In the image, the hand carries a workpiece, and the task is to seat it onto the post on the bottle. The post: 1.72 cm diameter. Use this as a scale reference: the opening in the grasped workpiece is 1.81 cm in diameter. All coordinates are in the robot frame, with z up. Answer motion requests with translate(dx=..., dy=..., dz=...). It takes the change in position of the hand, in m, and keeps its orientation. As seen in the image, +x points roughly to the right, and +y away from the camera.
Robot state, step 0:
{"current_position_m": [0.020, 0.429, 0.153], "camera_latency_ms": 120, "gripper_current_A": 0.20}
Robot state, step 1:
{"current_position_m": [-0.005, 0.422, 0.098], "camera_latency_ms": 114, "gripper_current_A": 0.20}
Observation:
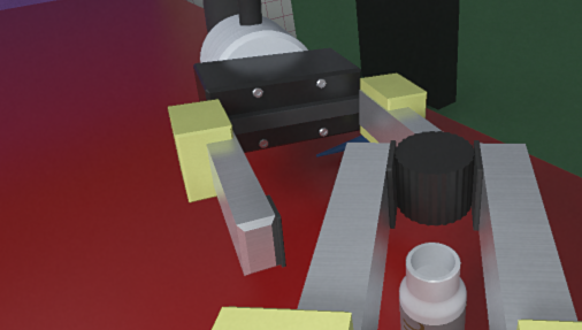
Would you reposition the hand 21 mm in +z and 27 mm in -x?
translate(dx=-0.027, dy=0.000, dz=0.021)
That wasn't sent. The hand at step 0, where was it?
[0.020, 0.429, 0.153]
